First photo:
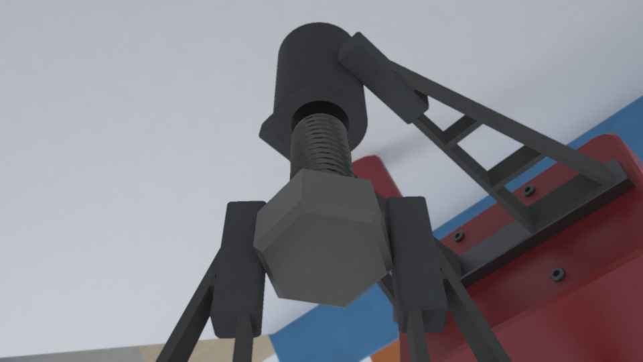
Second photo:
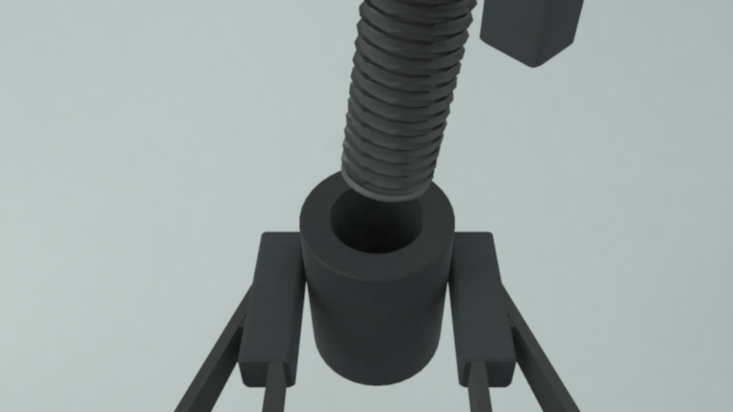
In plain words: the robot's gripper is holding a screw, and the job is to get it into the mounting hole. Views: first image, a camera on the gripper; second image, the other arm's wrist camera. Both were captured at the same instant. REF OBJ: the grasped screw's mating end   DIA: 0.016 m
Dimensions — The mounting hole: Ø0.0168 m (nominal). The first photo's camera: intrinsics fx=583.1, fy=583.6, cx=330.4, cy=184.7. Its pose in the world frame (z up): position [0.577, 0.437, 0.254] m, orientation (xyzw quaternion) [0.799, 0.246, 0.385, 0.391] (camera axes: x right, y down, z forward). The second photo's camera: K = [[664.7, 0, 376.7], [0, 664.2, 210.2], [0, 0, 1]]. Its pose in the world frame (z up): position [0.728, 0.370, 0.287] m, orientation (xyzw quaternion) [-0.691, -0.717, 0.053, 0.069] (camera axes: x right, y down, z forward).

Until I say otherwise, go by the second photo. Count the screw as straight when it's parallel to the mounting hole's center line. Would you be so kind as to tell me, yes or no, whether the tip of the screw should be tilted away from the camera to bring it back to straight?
Yes

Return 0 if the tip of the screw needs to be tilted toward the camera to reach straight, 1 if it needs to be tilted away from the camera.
1
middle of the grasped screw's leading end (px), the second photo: [386, 173]
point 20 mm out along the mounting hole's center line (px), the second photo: [377, 130]
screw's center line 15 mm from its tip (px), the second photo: [400, 97]
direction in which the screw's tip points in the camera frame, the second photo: [-0.13, 0.74, 0.66]

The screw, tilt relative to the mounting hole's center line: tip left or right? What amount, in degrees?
8 degrees left
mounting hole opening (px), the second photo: [377, 216]
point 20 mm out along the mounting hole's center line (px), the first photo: [320, 170]
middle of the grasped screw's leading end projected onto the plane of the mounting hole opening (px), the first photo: [319, 118]

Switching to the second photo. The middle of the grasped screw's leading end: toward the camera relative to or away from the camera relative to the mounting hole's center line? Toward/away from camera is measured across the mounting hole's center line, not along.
away
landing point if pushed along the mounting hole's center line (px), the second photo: [385, 210]
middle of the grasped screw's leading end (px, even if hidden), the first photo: [320, 138]
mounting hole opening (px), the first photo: [320, 125]
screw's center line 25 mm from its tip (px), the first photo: [322, 187]

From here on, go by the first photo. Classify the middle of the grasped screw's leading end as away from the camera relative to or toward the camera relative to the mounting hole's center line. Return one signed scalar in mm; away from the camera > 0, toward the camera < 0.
-2.2

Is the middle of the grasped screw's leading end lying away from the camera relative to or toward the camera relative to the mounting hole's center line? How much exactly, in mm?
2.2 mm toward

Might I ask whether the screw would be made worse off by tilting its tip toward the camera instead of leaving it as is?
No

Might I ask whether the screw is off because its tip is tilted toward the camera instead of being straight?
No
